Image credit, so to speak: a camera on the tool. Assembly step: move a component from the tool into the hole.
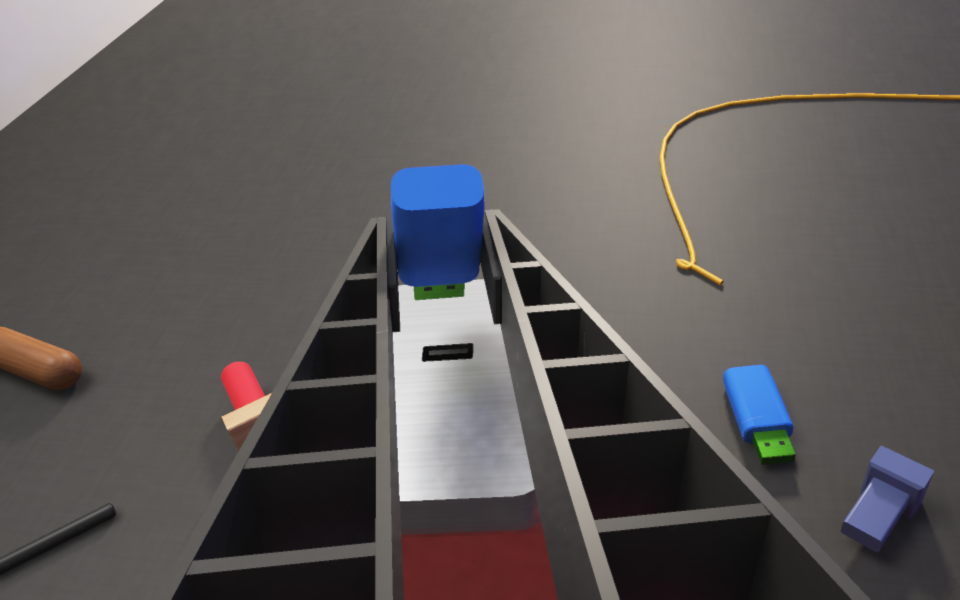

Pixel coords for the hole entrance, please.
[447, 352]
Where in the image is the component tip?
[438, 290]
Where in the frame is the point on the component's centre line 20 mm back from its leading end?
[438, 248]
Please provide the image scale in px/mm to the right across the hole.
4.1
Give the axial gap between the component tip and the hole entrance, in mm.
12
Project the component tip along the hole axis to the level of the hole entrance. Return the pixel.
[446, 325]
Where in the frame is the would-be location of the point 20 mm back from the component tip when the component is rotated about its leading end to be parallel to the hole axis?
[424, 226]
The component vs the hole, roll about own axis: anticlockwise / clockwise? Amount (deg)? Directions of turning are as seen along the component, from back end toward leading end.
7° anticlockwise
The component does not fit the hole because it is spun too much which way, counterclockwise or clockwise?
counterclockwise
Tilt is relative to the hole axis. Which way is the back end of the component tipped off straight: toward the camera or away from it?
The back end is tipped toward the camera.
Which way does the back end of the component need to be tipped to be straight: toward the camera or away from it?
The back end needs to be tipped away from the camera.
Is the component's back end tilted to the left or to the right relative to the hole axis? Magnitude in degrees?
6° right
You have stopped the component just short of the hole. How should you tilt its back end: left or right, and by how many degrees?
Left, 6°
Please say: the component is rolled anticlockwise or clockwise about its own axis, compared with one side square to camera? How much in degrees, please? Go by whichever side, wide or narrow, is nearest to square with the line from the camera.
4° anticlockwise
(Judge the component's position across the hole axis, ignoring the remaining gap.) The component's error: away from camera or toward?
Away from the camera.
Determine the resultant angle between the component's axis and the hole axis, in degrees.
21
